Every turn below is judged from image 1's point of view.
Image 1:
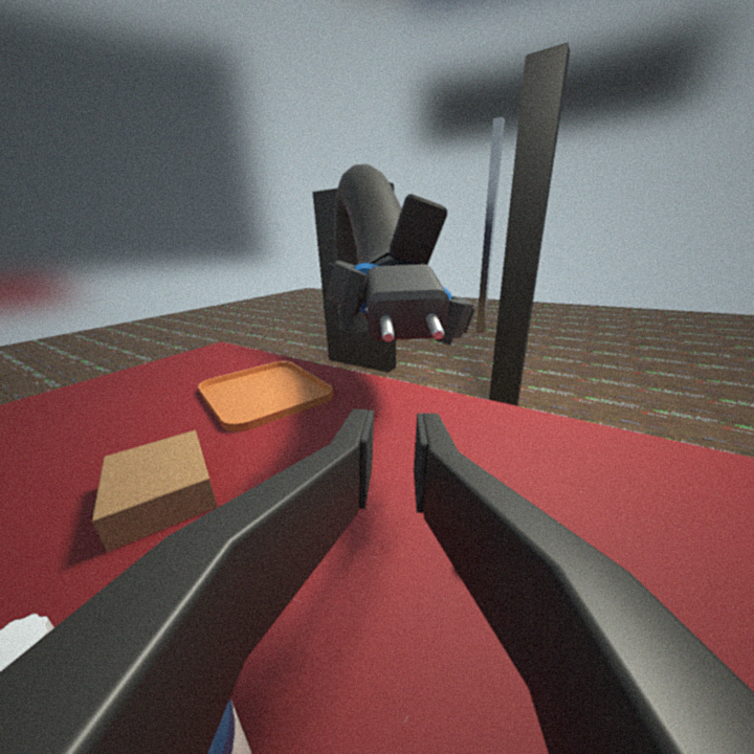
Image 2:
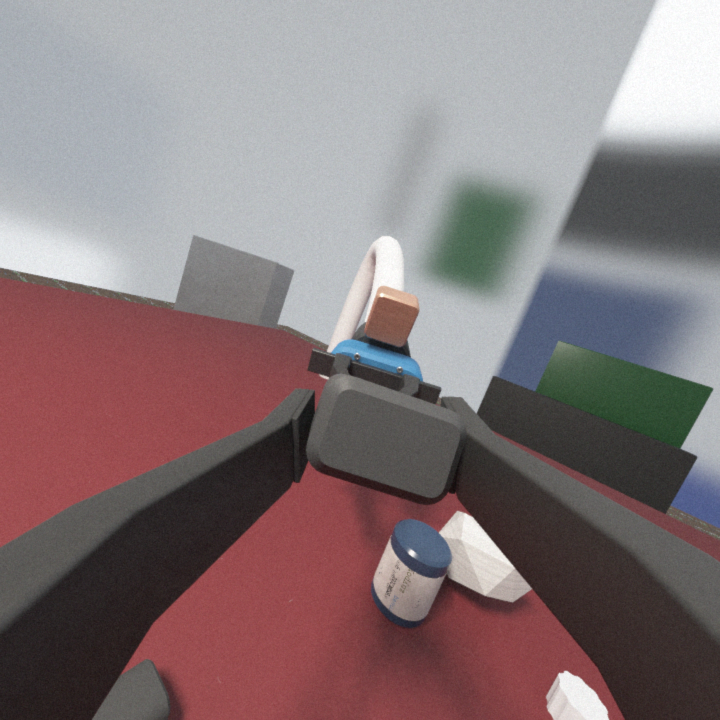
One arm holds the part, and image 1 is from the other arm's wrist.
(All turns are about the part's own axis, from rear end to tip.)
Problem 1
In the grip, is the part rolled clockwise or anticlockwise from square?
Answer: Anticlockwise

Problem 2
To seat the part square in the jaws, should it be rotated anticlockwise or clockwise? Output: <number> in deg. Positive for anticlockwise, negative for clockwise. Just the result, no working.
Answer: -16.4
